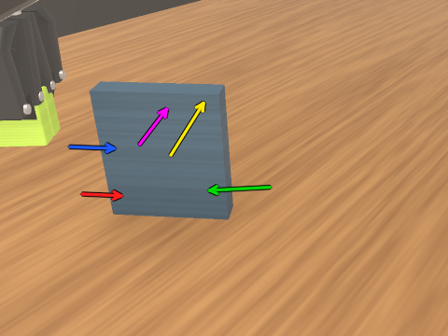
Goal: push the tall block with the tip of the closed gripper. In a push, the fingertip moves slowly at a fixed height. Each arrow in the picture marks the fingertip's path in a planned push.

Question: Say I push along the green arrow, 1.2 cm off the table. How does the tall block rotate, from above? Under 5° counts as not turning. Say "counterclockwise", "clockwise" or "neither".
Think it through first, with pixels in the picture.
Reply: The push goes from (269, 187) to (209, 190).
In the picture, it goes mostly left.
The center of mass is at (166, 152). Projected to the push's height, it's at (171, 192).
The push's line passes through the center of mass.
Pushing left, through the center of mass, slides it with almost no turn.
Answer: neither
